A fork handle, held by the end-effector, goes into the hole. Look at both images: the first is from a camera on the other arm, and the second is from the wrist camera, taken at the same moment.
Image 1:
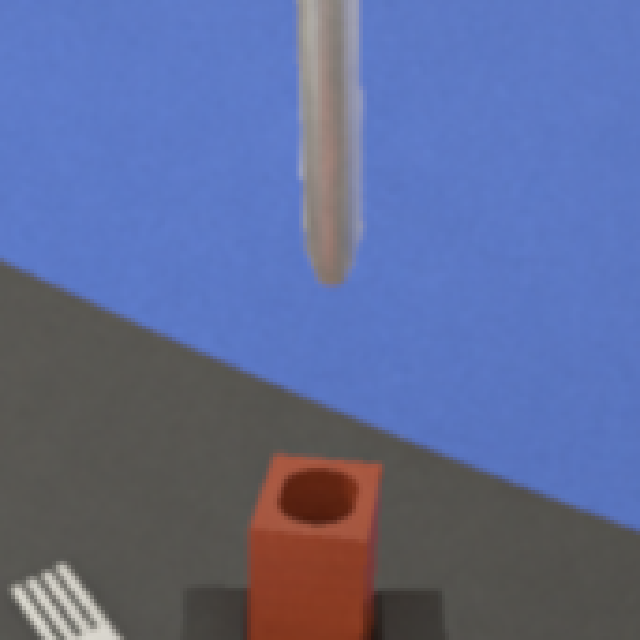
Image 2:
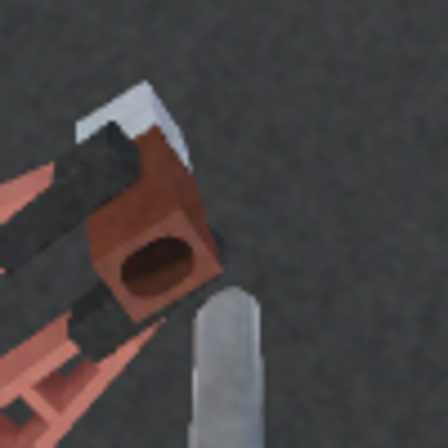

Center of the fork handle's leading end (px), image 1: (334,274)
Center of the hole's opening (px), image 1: (318,495)
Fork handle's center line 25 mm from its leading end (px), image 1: (329,34)
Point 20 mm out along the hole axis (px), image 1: (324,314)
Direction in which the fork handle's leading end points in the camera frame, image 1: [0.01, 0.93, 0.36]
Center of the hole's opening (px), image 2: (157,267)
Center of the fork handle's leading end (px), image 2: (227,300)
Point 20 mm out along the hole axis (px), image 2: (172,332)
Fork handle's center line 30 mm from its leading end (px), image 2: (227,427)
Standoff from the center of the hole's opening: 20.7 mm
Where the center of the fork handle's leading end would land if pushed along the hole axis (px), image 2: (207,235)
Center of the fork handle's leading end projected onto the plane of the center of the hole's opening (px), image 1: (327,454)
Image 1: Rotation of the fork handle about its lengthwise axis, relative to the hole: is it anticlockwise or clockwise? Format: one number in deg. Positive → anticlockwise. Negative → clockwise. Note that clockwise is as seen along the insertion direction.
-6
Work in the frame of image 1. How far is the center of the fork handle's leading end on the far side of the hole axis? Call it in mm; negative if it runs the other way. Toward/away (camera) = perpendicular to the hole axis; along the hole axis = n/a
8.3
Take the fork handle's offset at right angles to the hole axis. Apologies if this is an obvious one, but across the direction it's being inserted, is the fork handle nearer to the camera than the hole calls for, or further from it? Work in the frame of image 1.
further
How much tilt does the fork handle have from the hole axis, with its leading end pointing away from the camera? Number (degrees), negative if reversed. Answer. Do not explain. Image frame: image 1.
7
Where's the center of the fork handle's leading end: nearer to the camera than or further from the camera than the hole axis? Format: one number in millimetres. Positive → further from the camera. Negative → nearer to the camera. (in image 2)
-2.9
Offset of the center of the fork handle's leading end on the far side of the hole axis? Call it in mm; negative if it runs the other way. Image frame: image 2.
-2.9
